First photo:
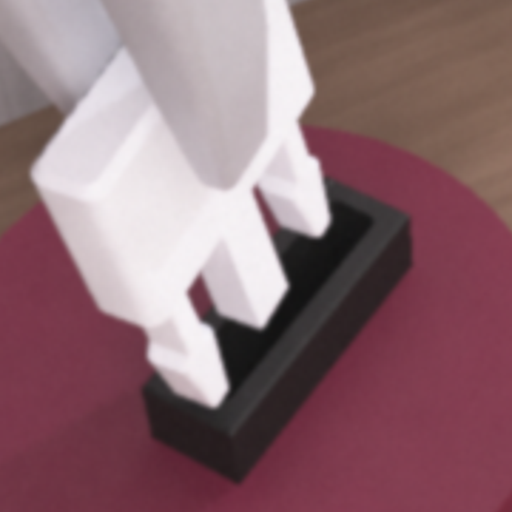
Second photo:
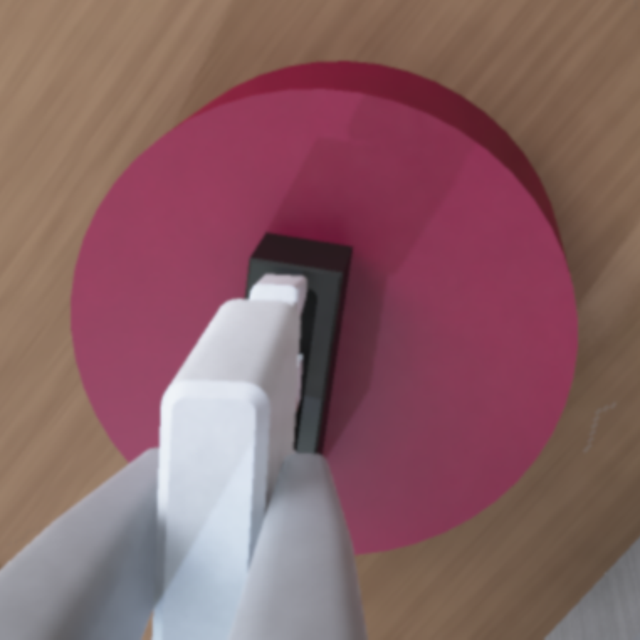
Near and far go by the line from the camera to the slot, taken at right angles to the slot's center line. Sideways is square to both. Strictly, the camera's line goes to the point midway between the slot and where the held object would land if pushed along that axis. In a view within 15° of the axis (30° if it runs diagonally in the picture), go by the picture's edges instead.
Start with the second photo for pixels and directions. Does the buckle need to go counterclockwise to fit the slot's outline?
No

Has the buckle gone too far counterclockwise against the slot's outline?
Yes

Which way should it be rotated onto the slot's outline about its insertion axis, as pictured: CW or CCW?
CW

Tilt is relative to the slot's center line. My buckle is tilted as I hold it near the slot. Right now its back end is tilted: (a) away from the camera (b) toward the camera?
b

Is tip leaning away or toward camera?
away

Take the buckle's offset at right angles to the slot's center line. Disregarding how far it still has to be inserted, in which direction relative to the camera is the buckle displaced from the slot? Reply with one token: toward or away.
toward

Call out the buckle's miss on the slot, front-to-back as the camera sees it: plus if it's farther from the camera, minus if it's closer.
-4.3 mm

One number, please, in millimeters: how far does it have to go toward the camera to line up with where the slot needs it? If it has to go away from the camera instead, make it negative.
-4.3 mm
